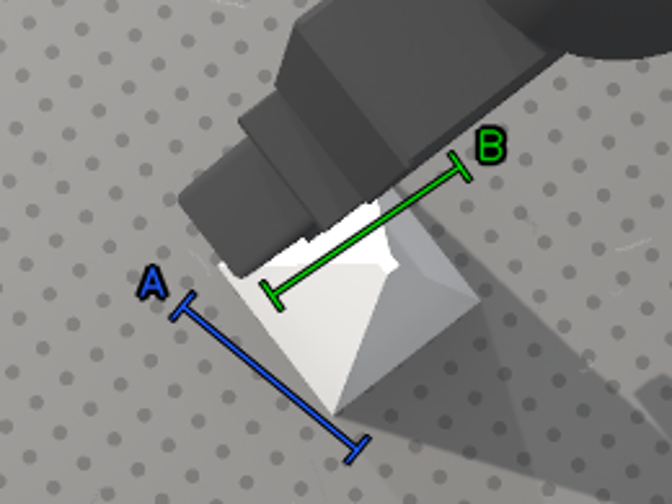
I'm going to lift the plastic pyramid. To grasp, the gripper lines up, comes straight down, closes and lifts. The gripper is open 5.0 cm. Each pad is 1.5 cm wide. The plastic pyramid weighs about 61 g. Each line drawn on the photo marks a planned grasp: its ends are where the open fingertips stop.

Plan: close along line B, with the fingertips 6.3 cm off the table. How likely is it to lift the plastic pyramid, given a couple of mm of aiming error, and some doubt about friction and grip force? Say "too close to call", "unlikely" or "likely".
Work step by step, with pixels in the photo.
Open fingertips: (271, 295) and (460, 166)
Way in: clear.
The fingers overlap it by 2.1 cm from their tips.
Width at the pads: 1.4 cm
Once gripped, the pads press on it about 15° from head-on.
Weight: about 61 g
Center of mass: (358, 278), 0.4 cm horizontally from the middle of where it's gripped
The pads can hold that.
Answer: likely
